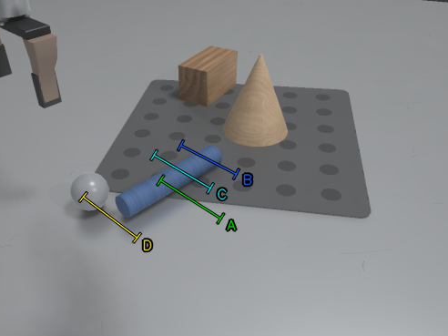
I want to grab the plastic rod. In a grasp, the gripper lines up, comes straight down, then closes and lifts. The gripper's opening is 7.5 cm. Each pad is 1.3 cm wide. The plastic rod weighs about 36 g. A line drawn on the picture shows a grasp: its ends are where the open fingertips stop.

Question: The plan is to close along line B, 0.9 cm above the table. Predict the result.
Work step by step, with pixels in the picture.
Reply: Open fingertips: [180, 145] and [236, 174]
Way in: clear.
The fingers overlap it by 1.2 cm from their tips.
Width at the pads: 2.0 cm
Once gripped, the pads press on it head-on.
Weight: about 36 g
Center of mass: [171, 179], 4.9 cm horizontally from the middle of where it's gripped
The pads can hold that.
Answer: It's held firmly, and lifts cleanly.
